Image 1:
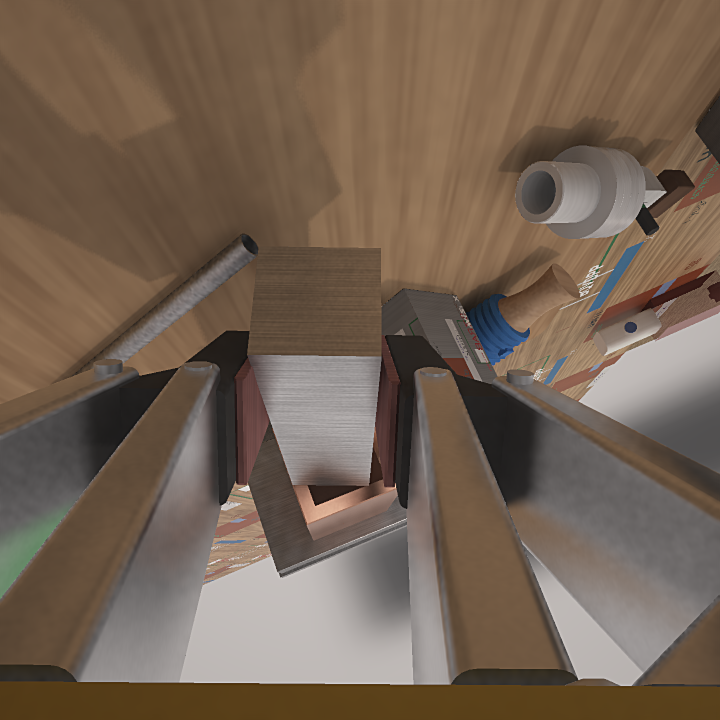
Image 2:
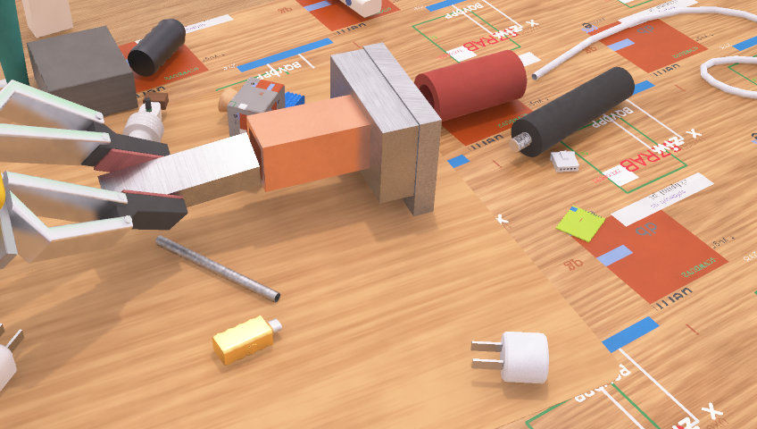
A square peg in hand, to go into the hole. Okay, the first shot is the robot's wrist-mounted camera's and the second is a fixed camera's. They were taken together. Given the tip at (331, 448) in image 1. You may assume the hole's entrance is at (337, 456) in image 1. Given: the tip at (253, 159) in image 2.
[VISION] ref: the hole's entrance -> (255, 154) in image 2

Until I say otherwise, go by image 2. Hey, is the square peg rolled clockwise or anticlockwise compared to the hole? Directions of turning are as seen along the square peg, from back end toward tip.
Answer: Clockwise

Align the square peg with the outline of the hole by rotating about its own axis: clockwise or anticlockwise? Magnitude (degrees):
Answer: 22.5 deg anticlockwise

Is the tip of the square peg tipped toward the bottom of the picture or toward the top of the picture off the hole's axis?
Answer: Up

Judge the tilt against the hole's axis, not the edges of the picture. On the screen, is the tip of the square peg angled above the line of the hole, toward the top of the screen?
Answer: Yes

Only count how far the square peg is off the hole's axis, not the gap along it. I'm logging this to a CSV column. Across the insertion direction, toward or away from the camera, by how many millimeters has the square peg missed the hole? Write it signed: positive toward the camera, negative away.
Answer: -1.2

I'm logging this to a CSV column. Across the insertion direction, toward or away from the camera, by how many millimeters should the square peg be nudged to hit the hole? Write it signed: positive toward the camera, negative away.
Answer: 1.2

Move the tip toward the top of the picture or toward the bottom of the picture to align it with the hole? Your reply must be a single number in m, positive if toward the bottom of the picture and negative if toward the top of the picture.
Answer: -0.0027

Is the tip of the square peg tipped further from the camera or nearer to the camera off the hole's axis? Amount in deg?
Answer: 4.1 deg nearer

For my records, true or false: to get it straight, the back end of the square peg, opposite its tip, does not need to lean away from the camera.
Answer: True

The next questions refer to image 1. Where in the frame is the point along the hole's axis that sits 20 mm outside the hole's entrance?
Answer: (337, 443)

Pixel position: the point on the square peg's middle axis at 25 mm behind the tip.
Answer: (329, 422)

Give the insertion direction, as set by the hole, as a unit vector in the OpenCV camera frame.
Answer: [-0.04, 0.36, 0.93]

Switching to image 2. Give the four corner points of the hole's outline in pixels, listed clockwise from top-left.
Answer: (248, 126), (260, 149), (262, 181), (250, 158)

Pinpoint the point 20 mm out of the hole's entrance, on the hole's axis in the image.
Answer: (224, 160)

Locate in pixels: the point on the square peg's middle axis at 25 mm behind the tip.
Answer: (214, 170)

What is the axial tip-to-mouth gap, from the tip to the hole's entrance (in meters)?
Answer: 0.0018

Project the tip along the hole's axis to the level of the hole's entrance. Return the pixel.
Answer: (256, 158)

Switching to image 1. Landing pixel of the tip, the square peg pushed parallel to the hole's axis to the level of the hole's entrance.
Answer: (332, 449)
